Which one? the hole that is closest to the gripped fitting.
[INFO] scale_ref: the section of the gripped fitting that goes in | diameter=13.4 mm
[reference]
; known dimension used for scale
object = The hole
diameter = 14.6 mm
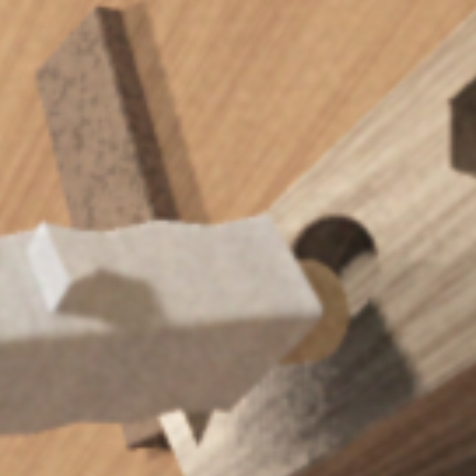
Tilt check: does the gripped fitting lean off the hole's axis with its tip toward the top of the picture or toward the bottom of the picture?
up
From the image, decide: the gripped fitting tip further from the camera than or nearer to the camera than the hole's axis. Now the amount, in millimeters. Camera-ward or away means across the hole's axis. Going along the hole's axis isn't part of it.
4.0 mm nearer
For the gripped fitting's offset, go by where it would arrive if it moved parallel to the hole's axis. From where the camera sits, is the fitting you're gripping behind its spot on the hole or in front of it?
In front
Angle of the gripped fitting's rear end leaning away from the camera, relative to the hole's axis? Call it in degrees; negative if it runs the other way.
8
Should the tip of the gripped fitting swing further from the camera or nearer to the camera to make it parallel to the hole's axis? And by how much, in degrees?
8° further
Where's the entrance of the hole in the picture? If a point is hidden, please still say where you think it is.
[329, 270]
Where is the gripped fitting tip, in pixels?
[311, 311]
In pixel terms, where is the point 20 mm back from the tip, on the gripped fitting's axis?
[181, 323]
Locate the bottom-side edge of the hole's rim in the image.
[323, 322]
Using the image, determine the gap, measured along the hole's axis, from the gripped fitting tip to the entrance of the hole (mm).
7.2
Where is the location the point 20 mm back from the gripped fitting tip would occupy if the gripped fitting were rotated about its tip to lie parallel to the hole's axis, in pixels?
[196, 306]
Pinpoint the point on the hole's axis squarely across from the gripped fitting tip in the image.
[291, 267]
